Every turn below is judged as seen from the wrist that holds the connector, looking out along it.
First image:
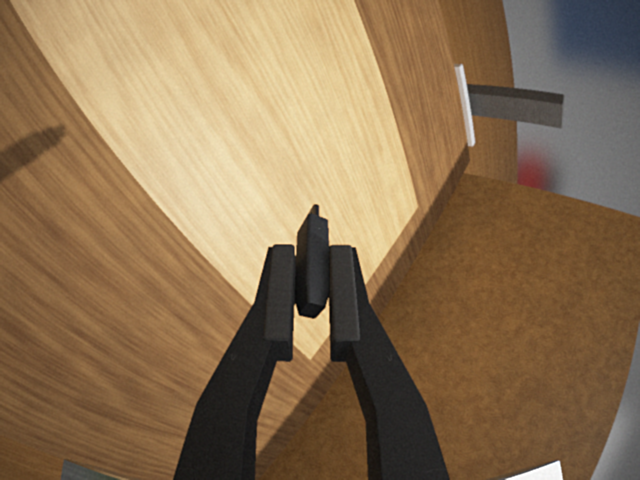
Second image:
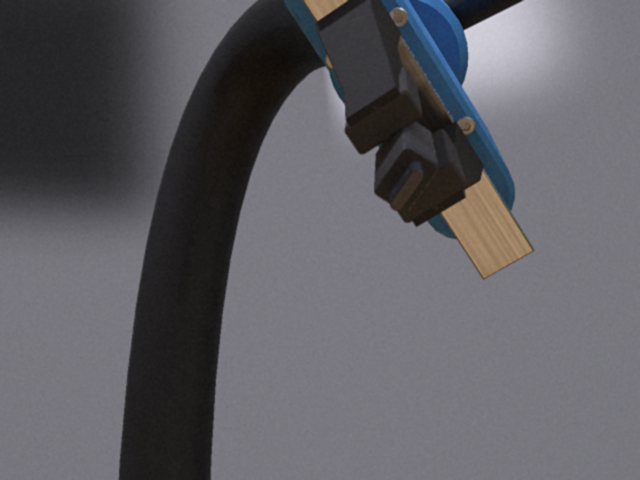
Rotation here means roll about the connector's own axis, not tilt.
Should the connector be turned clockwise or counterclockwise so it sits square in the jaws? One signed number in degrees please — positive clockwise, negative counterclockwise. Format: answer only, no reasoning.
-23

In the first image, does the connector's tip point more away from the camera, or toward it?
Away
